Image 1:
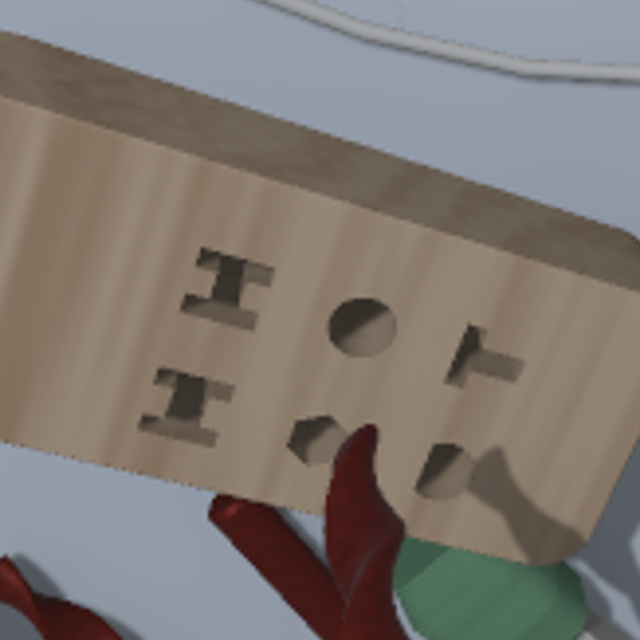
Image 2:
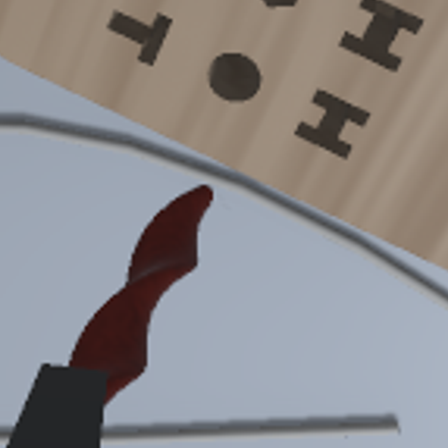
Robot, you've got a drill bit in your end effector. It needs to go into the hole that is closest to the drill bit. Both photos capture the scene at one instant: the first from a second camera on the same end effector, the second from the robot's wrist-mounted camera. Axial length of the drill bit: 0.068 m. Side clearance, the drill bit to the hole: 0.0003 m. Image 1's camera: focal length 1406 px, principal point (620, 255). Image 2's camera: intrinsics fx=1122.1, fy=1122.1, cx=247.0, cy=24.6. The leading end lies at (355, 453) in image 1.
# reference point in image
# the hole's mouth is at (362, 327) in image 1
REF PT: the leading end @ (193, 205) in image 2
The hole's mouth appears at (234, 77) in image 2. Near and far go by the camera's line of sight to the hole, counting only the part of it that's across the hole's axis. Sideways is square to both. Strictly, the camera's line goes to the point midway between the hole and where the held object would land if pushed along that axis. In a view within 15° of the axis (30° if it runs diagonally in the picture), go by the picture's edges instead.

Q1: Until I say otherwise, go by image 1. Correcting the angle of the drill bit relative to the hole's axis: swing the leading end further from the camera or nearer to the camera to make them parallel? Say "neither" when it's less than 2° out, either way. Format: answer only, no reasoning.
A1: neither
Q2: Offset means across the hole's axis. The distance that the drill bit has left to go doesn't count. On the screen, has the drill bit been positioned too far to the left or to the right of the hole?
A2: It has been positioned too far to the left.
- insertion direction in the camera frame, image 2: [0.18, -0.37, 0.91]
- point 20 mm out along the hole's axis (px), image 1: (365, 428)
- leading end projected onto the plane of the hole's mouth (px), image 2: (240, 96)
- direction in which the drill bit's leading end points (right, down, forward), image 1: [-0.24, -0.43, 0.87]
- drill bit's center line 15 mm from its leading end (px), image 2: (151, 282)
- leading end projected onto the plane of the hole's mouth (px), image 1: (352, 306)
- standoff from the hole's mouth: 28.1 mm
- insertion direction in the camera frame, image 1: [-0.18, -0.43, 0.89]
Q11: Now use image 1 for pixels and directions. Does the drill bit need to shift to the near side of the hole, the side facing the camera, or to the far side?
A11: far
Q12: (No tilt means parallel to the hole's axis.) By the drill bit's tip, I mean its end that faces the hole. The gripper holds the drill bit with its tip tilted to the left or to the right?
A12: The tip is tilted to the left.
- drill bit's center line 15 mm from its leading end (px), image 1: (369, 559)
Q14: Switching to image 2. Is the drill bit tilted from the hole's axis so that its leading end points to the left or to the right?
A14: right
